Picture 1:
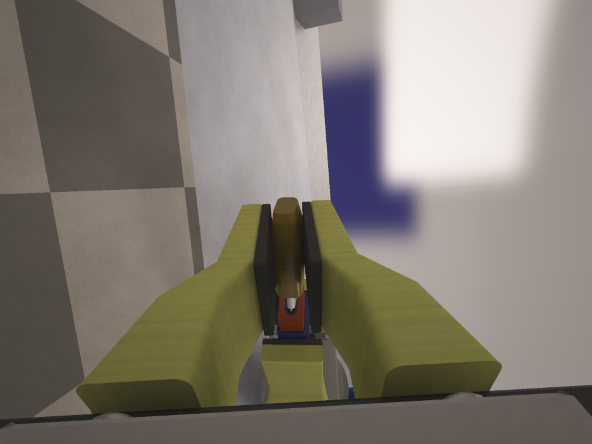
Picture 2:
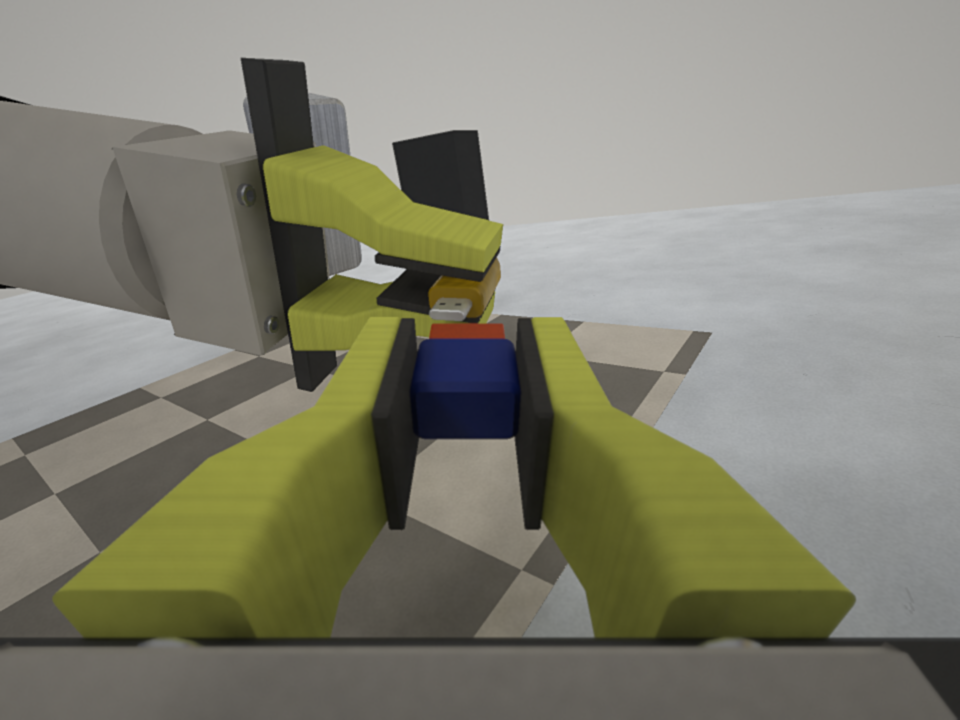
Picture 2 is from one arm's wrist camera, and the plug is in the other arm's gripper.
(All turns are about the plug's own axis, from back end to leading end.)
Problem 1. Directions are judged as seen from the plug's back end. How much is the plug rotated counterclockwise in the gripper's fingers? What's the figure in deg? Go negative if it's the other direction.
-9
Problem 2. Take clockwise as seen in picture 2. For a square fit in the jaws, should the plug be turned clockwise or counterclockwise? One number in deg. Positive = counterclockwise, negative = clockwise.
-9
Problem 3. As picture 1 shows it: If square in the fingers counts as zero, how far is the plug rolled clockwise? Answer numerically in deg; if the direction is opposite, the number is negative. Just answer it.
9
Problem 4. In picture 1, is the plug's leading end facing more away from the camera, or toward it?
away
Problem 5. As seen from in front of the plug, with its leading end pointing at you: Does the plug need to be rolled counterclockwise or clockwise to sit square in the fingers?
clockwise
